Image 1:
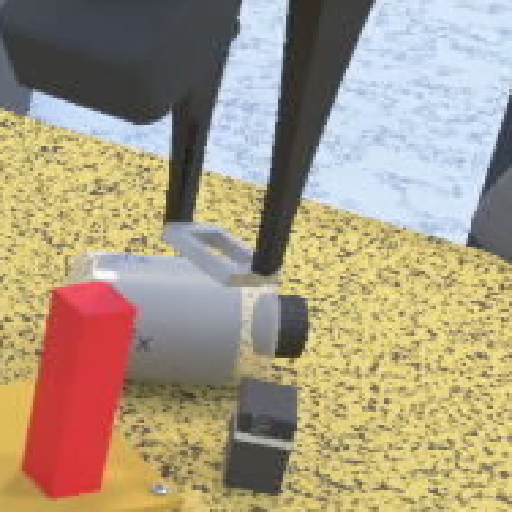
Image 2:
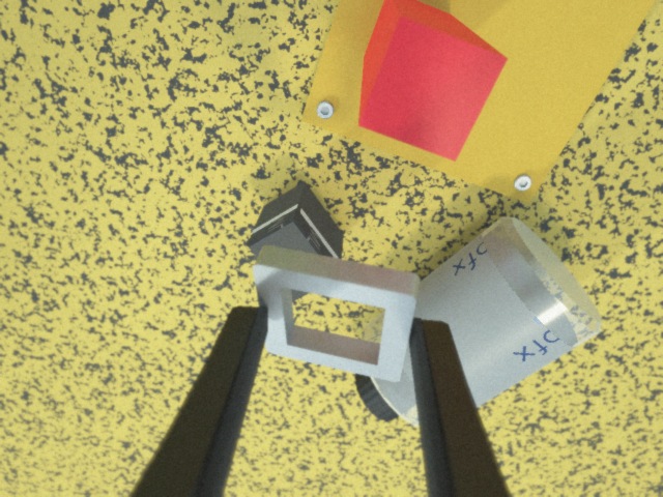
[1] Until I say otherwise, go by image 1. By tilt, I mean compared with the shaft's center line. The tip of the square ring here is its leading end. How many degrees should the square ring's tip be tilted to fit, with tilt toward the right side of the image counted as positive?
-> 17°
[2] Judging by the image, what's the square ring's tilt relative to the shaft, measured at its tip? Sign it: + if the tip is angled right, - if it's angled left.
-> -17°
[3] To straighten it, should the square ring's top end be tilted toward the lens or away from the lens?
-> Toward the lens, 8 degrees.
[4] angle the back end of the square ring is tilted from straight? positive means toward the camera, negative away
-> -8°
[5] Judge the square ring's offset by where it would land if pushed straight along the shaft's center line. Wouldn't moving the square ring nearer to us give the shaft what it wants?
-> Yes
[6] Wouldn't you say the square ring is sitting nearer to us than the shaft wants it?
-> No
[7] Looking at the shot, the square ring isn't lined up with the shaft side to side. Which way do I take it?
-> Left
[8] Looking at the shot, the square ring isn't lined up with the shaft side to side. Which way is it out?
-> Right
